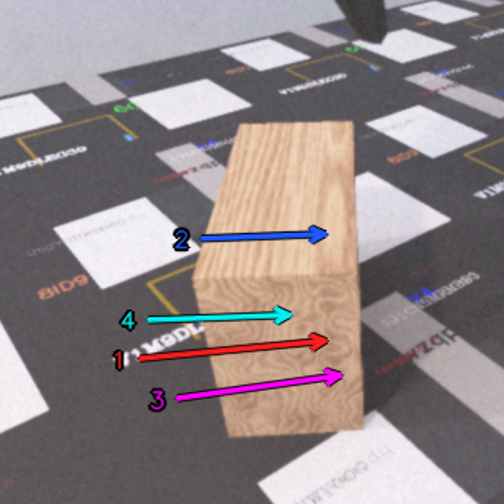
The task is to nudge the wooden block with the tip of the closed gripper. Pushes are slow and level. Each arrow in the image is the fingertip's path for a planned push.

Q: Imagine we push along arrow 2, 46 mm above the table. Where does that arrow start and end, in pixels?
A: From (202, 238) to (324, 234)

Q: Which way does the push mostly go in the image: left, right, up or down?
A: right

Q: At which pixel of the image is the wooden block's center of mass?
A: (296, 264)

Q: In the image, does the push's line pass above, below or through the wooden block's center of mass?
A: Above it

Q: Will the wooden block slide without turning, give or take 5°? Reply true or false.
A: false
